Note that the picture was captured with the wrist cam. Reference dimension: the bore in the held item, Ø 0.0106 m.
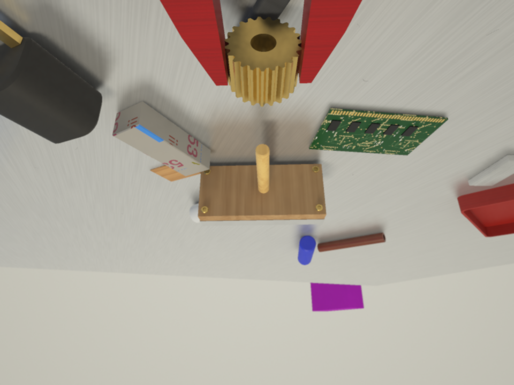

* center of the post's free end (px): (262, 149)
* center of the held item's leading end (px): (262, 79)
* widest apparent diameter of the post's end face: 12 px
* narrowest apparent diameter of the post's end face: 11 px
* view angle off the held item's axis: 45°
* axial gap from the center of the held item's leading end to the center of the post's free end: 63 mm
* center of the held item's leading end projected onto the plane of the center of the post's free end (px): (264, 149)
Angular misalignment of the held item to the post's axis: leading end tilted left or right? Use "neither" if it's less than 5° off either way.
neither
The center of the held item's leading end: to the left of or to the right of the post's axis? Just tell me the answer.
right
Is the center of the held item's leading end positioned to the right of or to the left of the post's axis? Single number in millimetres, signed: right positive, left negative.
1
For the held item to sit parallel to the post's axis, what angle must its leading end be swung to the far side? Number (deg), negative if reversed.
3
